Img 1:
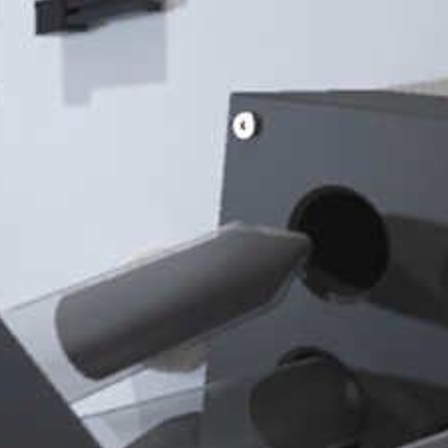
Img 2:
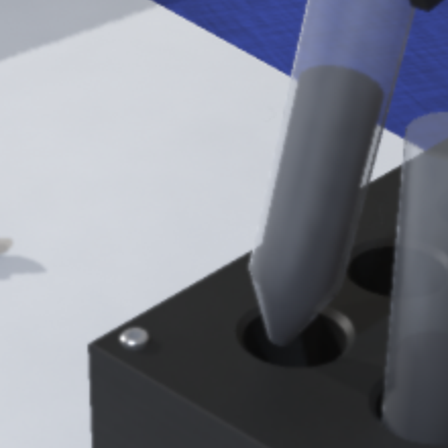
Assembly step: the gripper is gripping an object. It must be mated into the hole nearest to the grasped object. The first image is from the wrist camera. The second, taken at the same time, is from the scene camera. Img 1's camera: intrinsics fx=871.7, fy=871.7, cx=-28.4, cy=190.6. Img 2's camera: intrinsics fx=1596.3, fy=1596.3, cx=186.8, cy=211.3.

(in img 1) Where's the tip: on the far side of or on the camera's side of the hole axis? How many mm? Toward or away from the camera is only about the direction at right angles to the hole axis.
5.0 mm to the far side
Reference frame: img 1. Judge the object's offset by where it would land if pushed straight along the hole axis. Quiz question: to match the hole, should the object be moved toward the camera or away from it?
Toward it
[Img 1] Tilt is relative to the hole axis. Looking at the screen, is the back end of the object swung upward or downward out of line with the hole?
downward
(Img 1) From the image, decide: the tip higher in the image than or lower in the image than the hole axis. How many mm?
0.9 mm higher
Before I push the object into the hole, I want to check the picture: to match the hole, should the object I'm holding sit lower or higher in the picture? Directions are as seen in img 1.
lower
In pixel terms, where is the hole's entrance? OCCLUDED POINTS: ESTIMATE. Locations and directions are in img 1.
[335, 244]
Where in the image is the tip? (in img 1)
[302, 244]
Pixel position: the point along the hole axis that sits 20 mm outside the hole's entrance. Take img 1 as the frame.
[249, 258]
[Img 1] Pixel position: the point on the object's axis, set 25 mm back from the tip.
[198, 288]
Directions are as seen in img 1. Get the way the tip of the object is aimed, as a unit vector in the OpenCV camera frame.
[0.83, -0.24, 0.50]
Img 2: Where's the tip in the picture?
[280, 338]
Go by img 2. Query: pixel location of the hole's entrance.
[295, 332]
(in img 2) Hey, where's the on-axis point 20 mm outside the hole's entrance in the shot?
[299, 229]
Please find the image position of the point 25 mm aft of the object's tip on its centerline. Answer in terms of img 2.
[310, 215]
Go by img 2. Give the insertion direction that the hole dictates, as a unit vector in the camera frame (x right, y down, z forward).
[0.00, 0.86, 0.51]
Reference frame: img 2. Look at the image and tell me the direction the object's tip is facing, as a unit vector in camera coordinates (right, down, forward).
[-0.15, 0.81, 0.57]
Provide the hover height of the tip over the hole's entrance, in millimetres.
1.8
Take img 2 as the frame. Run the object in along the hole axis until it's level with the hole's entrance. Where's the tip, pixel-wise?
[280, 347]
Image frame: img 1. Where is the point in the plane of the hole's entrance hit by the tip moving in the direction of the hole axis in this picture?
[309, 243]
